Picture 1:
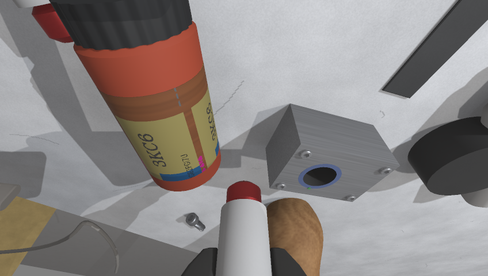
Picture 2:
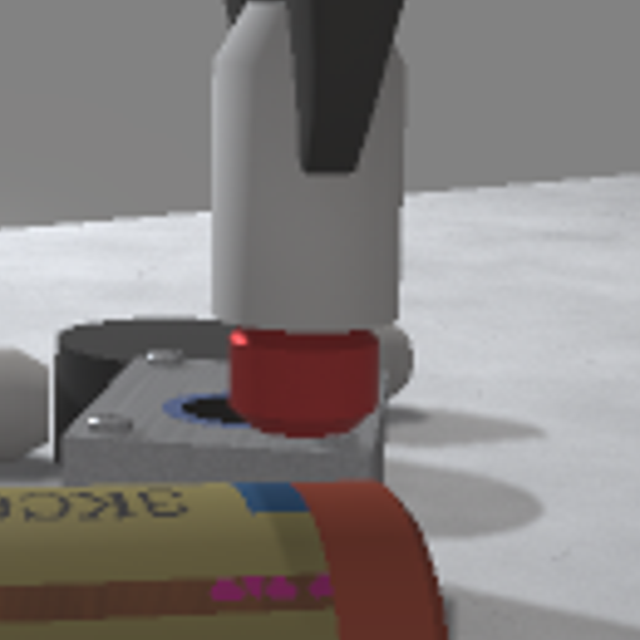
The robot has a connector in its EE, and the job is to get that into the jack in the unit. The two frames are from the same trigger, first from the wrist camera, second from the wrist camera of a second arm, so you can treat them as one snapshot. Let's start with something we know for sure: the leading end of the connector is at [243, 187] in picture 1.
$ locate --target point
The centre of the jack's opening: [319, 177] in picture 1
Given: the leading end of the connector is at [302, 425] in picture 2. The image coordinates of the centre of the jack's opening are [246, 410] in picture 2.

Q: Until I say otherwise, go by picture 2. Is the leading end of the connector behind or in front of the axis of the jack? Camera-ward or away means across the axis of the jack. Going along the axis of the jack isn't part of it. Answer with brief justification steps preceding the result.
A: Picture 2: tip at [302, 425], jack at [246, 410]
Picture 1: tip at [243, 187], jack at [319, 177]
Let g be the gap along the axis, d the offset away from picture 2's camera, and s the offset to the right in picture 2
s ≈ 7.7 mm
In picture 2 it looks -1.6 mm out along the axis: 0.98 g + 0.21 d = -1.6
In picture 1 it looks -40.5 mm across the axis (right is positive): 0.82 d - 0.57 s = -40.5
Solving: g = 7.8 mm, d = -44.0 mm
=> In front
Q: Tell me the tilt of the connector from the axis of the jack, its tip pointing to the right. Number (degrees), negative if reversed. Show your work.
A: Tip at [302, 425]
30 mm back along its center line: [307, 185]
If it were straight, that would be at [314, 185]
The difference has a component of 6.8 px to the left
At about 8.25 px/mm, that's 6.8 / 8.25 = 0.8 mm
Its tail end leans asin(0.8 / 30) = 2° that way, so its tip points to the right
=> 2
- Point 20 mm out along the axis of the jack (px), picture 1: [329, 208]
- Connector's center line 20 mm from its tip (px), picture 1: [243, 222]
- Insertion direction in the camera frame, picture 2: [-0.06, 0.98, 0.21]
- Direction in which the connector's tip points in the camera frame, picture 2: [-0.04, 0.98, 0.22]
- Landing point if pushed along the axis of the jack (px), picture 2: [299, 486]
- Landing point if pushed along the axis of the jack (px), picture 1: [243, 175]
